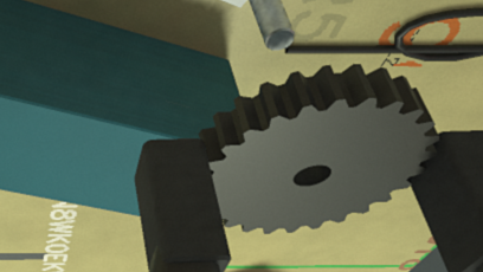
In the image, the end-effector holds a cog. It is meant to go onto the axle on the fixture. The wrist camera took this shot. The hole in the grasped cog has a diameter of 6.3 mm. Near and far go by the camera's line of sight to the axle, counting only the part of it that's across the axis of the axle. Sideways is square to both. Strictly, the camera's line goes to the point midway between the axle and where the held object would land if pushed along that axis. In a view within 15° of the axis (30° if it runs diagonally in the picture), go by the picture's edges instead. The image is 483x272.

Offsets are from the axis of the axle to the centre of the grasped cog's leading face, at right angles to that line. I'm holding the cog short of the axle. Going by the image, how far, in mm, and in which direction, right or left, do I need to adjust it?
3.0 mm, right
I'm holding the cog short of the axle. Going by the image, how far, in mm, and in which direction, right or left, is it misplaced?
3.0 mm, left
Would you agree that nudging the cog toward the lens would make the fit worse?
No
